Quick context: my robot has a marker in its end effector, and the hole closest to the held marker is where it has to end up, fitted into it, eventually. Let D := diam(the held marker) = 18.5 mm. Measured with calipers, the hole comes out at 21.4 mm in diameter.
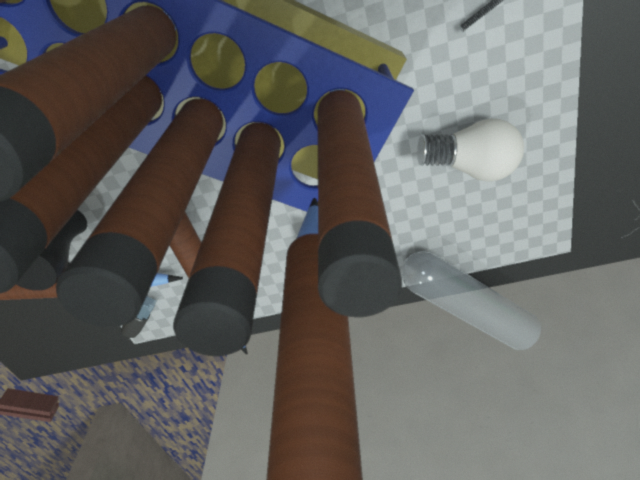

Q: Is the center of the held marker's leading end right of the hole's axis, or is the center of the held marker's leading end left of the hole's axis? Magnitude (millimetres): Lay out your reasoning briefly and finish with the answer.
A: Leading end at (314, 199), hole at (314, 168)
Gap along the axis ≈ 25.2 mm
Pushed straight in, it lands at (314, 170)
Its miss has a component of 0.1 px left
Scale that way ≈ 2.25 px/mm
Offset = 0.1 / 2.25 = 0.0 mm
Final answer: 0.0 mm
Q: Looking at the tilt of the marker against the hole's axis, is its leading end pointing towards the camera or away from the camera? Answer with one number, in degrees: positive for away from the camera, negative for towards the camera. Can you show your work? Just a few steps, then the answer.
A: If it were straight, the marker would be seen about 31° from end-on
It's seen about 29° from end-on
Its back end leans 31 - 29 = 2° towards the camera, so its leading end points away from the camera
Final answer: 2
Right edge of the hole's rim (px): (338, 168)
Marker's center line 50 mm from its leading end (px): (314, 279)
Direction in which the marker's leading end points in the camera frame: [0.00, -0.56, 0.83]
